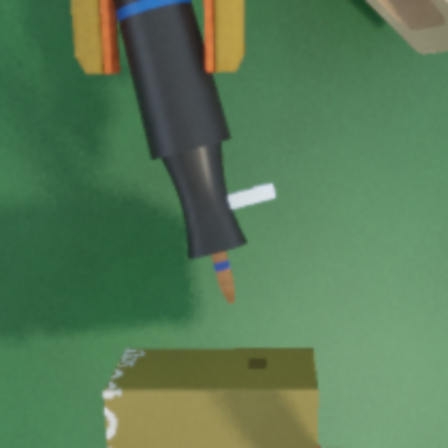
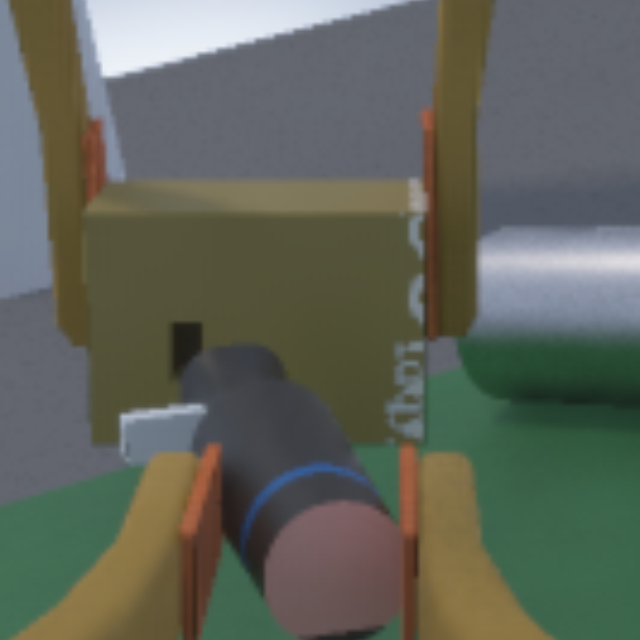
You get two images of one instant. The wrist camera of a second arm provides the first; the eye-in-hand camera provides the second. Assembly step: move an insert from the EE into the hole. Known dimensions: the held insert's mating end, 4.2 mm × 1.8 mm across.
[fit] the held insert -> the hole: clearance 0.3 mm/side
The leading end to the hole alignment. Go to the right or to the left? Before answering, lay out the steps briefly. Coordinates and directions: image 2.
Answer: Leading end at (219, 375), hole at (186, 353)
Gap along the axis ≈ 8.2 mm
Pushed straight in, it lands at (227, 350)
Its miss has a component of 40.5 px to the right
Scale that way ≈ 13.09 px/mm
Offset = 40.5 / 13.09 = 3.1 mm
Answer: left

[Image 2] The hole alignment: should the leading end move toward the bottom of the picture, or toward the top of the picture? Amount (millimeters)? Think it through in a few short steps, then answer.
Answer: Leading end at (219, 375), hole at (186, 353)
Gap along the axis ≈ 8.2 mm
Pushed straight in, it lands at (227, 350)
Its miss has a component of 2.8 px toward the top of the picture
Scale that way ≈ 12.79 px/mm
Offset = 2.8 / 12.79 = 0.2 mm
Answer: 0.2 mm down

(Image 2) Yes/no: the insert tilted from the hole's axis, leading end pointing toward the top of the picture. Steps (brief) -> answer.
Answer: Leading end at (219, 375)
30 mm back along its center line: (300, 511)
If it were straight, that would be at (180, 490)
The difference has a component of 24.3 px toward the bottom of the picture
At about 15.98 px/mm, that's 24.3 / 15.98 = 1.5 mm
Its tail end leans asin(1.5 / 30) = 3° that way, so its leading end points toward the top of the picture
Answer: yes

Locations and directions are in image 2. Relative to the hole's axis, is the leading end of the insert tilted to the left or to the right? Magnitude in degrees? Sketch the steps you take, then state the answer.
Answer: Leading end at (219, 375)
30 mm back along its center line: (300, 511)
If it were straight, that would be at (180, 490)
The difference has a component of 118.3 px to the right
At about 16.65 px/mm, that's 118.3 / 16.65 = 7.1 mm
Its tail end leans asin(7.1 / 30) = 14° that way, so its leading end points to the left
Answer: 14° left

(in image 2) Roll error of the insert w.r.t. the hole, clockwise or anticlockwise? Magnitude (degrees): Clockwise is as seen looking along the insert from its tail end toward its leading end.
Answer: 4° anticlockwise
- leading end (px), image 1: (231, 302)
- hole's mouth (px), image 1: (256, 363)
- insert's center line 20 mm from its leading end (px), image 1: (189, 143)
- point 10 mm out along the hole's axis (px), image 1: (256, 287)
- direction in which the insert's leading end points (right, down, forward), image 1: [0.25, 0.92, 0.29]
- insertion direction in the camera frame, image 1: [0.01, 0.94, 0.35]
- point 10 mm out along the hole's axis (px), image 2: (174, 383)
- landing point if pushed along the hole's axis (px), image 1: (233, 363)
